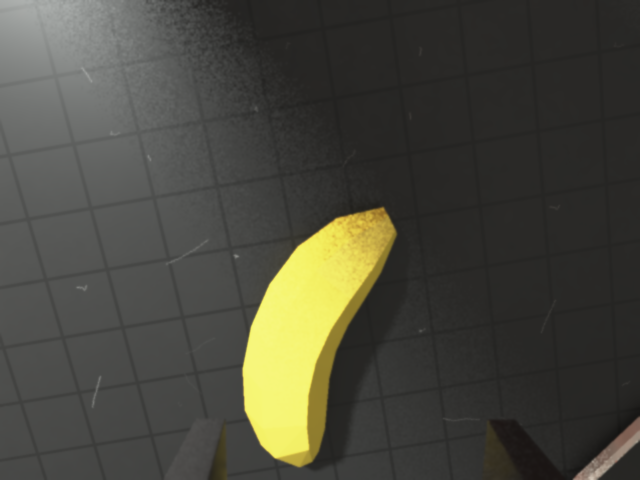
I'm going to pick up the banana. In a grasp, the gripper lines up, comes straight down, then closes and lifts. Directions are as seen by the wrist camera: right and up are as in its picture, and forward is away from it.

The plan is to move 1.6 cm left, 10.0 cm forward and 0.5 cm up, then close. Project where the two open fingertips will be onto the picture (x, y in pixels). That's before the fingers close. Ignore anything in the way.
(230, 343) and (363, 344)

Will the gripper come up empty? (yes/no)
no
